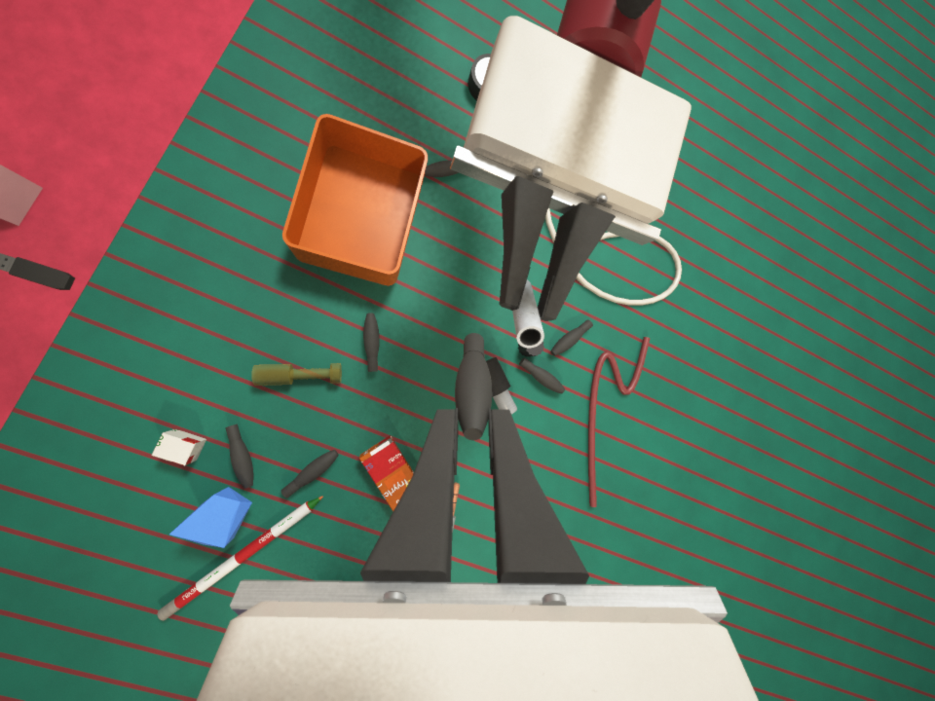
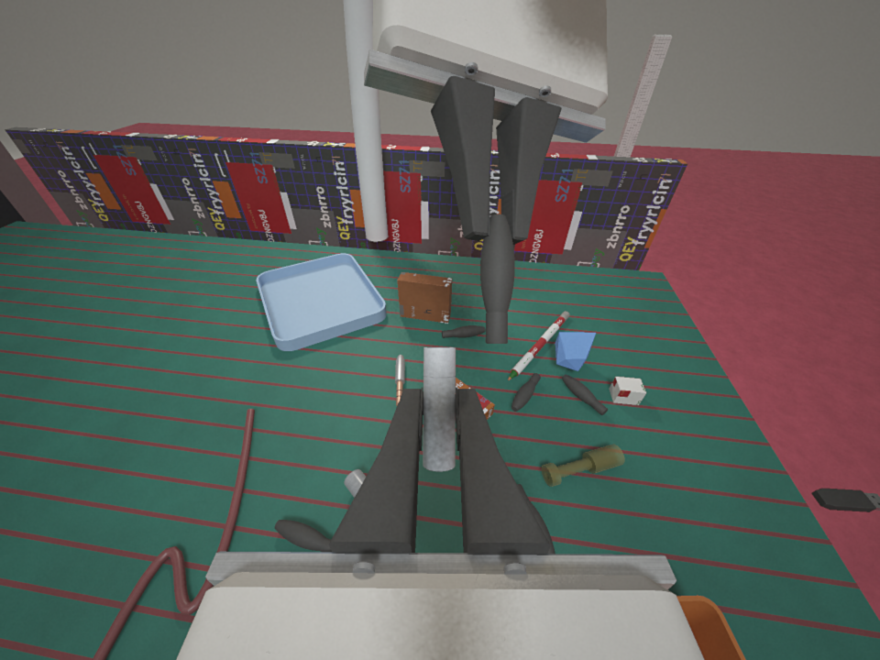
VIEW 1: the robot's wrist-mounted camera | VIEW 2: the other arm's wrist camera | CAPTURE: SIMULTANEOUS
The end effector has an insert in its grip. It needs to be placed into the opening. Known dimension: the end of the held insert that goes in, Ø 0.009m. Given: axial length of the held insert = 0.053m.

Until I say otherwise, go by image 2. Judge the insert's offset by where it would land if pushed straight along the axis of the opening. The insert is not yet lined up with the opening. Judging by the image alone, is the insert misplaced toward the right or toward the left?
Toward the right

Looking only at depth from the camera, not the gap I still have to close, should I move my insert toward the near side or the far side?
Toward the near side.
